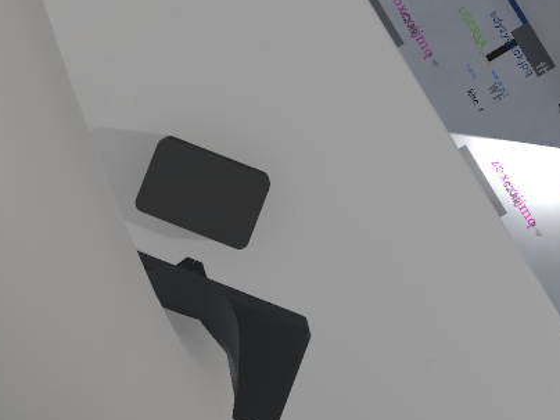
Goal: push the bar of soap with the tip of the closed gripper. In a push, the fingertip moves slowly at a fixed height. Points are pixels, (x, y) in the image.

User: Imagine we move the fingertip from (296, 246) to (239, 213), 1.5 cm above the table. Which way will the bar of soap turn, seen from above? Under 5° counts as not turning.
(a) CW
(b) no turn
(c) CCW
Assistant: b
